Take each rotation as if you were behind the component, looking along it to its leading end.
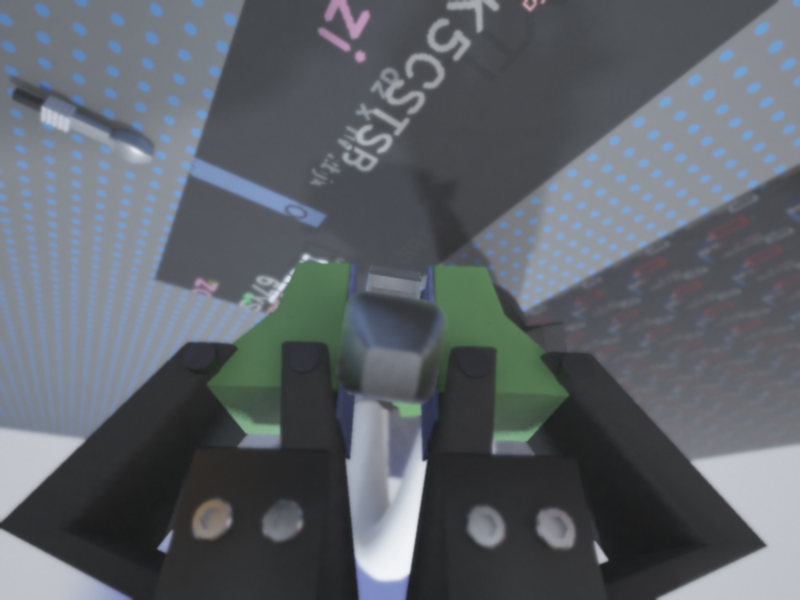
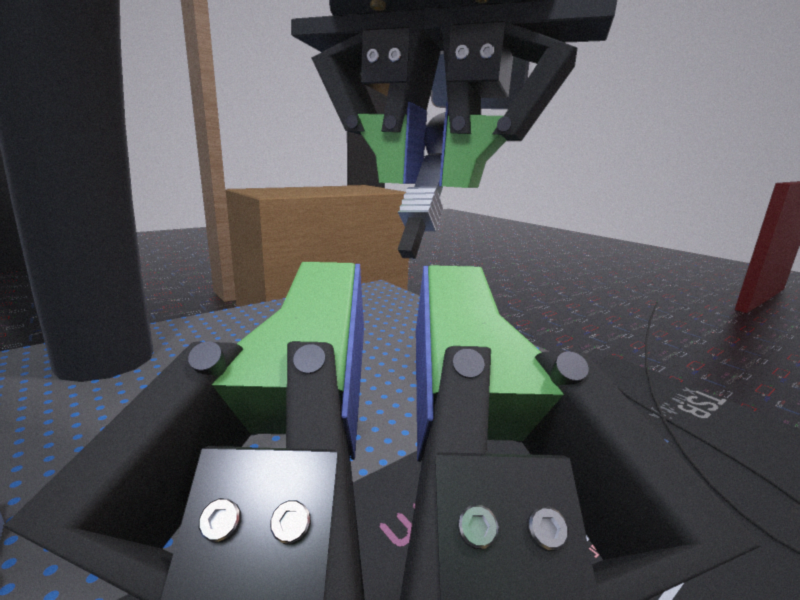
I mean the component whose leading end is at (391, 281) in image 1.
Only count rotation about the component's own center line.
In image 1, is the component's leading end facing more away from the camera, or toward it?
Away
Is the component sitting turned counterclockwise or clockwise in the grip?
Clockwise
